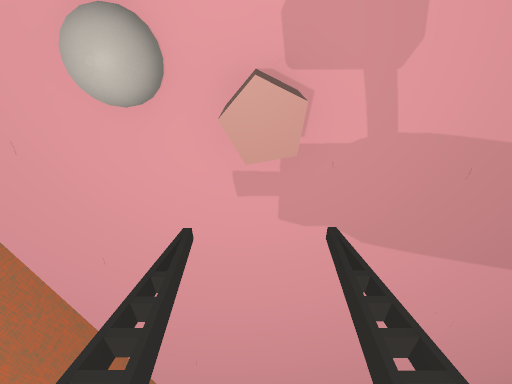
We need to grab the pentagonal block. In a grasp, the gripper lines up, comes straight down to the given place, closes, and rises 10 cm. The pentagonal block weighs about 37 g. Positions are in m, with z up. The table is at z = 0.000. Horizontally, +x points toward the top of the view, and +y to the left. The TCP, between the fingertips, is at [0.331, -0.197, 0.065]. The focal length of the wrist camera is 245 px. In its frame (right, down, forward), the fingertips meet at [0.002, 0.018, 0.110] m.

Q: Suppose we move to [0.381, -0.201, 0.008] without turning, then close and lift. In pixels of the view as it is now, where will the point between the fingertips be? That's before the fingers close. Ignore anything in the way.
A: [267, 93]

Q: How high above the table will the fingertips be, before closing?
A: 0.008 m

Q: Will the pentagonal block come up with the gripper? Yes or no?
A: Yes
